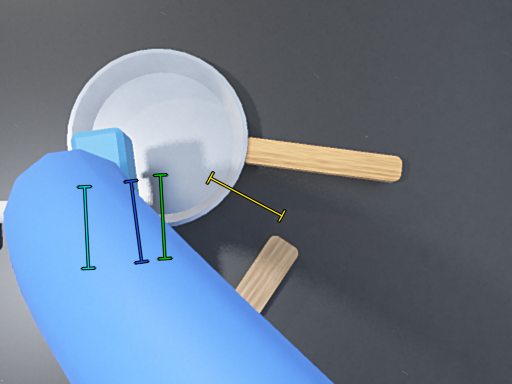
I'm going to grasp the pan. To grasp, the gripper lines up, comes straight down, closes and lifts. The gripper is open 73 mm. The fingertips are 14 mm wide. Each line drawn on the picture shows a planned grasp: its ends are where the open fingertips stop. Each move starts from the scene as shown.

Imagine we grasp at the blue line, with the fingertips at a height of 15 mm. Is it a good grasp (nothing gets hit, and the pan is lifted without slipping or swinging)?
No

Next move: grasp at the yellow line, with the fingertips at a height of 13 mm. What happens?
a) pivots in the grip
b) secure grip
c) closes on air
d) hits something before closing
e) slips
a
